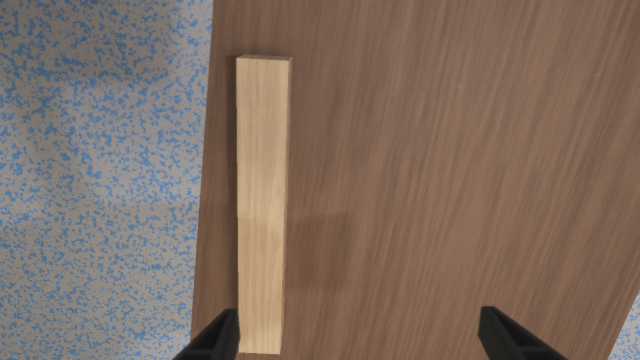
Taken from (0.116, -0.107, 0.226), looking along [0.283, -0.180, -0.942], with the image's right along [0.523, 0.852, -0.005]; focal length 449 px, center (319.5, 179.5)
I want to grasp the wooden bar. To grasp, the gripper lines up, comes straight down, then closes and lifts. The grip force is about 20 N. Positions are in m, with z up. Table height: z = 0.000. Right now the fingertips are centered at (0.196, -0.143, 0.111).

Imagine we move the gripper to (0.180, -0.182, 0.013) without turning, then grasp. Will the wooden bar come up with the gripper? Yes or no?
Yes
